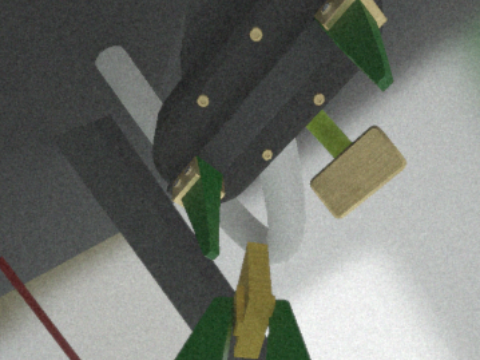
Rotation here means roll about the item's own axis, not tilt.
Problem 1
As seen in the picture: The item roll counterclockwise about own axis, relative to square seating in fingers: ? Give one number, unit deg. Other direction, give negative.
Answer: -12
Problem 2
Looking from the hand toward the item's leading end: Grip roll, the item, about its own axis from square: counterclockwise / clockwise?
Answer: clockwise
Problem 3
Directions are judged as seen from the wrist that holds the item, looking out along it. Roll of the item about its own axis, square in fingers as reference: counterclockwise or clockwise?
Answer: clockwise
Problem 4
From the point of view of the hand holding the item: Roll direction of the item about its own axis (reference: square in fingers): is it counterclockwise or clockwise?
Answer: clockwise
